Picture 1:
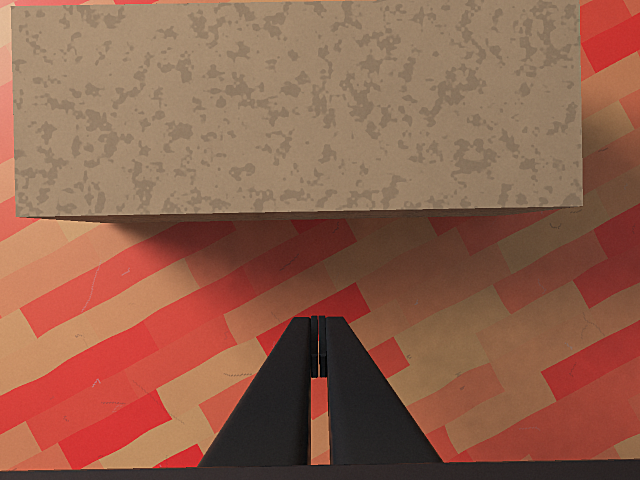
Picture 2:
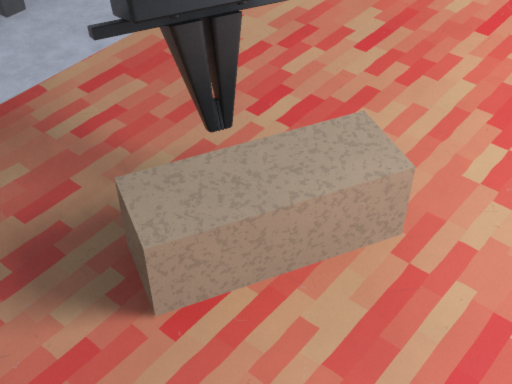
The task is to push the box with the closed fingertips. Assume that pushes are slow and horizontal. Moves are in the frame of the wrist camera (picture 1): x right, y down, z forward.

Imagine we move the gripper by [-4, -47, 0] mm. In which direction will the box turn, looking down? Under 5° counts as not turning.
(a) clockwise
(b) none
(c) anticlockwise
b
